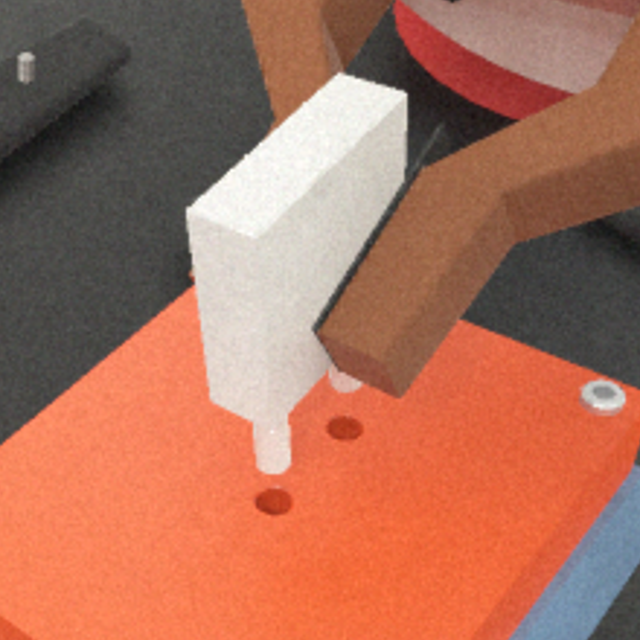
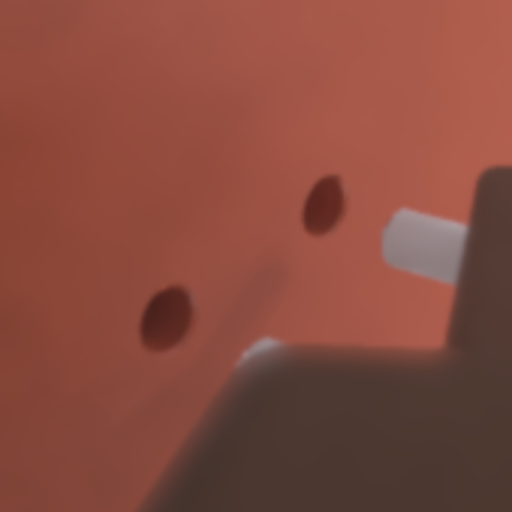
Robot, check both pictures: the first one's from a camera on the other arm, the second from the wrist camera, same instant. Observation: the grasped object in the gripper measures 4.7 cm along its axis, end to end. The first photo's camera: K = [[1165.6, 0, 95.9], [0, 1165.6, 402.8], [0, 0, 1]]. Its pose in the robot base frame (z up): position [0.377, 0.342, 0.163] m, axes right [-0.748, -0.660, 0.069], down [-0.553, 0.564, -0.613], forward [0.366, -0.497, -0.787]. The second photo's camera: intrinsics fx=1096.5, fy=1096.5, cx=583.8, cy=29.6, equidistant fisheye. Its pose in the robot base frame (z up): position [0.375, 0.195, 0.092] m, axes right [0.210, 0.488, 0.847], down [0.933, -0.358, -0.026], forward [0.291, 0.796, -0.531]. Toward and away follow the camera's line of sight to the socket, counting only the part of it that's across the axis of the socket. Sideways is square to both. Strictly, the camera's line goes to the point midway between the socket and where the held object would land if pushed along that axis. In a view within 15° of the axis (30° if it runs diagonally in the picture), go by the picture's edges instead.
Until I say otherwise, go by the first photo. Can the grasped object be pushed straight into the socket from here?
Not yet. Swing the grasped object's rear end 2° right and 4° away from the camera, pivoting on its tip. Then guide it straight in.
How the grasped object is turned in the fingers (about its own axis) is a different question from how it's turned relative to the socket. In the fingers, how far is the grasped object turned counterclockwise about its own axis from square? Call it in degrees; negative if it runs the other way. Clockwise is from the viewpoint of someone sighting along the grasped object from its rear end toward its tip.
+1
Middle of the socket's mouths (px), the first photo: (310, 462)
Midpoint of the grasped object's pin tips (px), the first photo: (310, 422)
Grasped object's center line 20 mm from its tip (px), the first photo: (306, 320)
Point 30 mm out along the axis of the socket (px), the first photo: (315, 302)
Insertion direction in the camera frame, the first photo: [0.11, 0.72, 0.68]
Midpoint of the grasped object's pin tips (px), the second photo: (327, 298)
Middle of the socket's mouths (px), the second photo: (252, 261)
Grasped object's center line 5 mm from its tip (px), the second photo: (383, 316)
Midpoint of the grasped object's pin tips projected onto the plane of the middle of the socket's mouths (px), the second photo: (251, 264)
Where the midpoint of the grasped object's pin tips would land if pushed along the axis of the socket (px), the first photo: (309, 461)
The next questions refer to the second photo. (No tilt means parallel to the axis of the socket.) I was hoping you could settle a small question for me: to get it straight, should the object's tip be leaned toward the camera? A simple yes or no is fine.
No
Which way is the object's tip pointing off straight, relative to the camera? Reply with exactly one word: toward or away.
toward
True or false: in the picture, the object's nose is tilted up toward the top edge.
False
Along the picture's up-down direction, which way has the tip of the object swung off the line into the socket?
Downward
